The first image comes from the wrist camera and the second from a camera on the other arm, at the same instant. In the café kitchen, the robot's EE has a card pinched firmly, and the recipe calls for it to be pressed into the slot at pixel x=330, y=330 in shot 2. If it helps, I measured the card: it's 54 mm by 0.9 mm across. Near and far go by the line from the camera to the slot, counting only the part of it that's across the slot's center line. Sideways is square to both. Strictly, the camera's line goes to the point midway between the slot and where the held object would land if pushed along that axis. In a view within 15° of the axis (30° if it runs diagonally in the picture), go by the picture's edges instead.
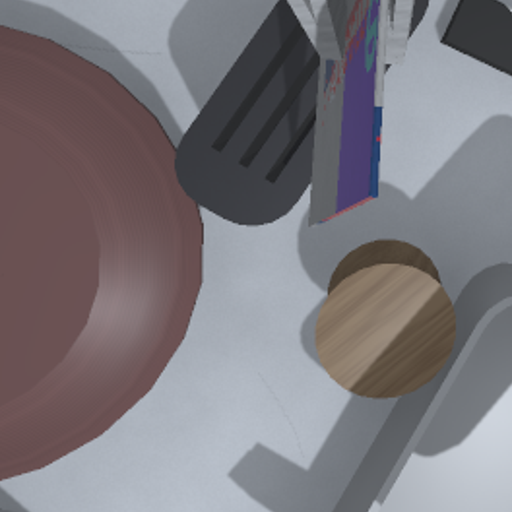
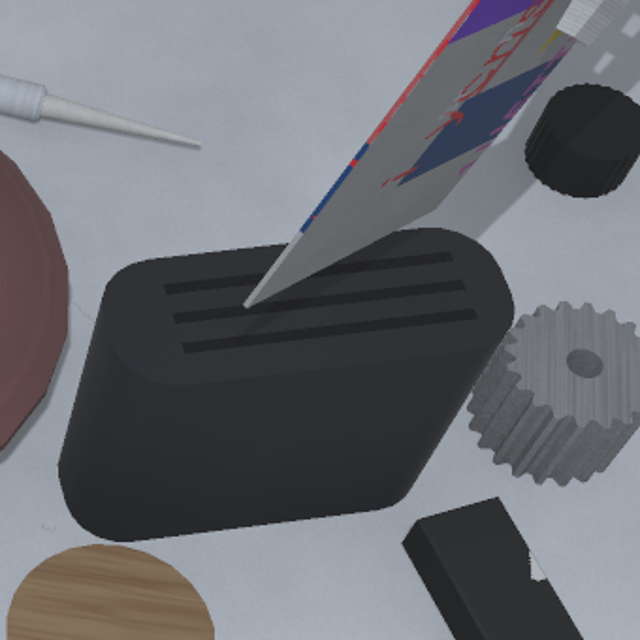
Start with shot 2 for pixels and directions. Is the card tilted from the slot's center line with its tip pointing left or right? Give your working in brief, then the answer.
Tip at [343, 255]
50 mm back along its center line: [532, 19]
If it were straight, that would be at [449, 17]
The difference has a component of 76.6 px right
At about 7.07 px/mm, that's 76.6 / 7.07 = 10.8 mm
Its tail end leans asin(10.8 / 50) = 12° that way, so its tip points left
=> left

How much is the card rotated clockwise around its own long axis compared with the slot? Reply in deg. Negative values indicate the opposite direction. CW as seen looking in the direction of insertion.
-29

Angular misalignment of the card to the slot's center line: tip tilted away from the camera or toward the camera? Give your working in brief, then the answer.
If it were straight, the card would be seen about 45° from end-on
It's seen about 54° from end-on
Its tail end leans 54 - 45 = 9° away from the camera, so its tip points toward the camera
=> toward

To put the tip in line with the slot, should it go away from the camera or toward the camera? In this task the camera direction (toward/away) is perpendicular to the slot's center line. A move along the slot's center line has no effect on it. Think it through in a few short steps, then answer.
Tip at [343, 255], slot at [330, 330]
Gap along the axis ≈ 20.3 mm
Pushed straight in, it lands at [308, 331]
Its miss has a component of 9.0 px toward the camera
Scale that way ≈ 4.28 px/mm
Offset = 9.0 / 4.28 = 2.1 mm
=> away
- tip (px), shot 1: [319, 99]
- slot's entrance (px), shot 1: [336, 83]
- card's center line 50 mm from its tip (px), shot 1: [347, 36]
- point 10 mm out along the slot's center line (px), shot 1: [334, 83]
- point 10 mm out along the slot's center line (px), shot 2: [347, 294]
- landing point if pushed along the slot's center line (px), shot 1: [325, 96]

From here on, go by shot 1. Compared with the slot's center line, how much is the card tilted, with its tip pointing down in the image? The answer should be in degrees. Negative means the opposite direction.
13
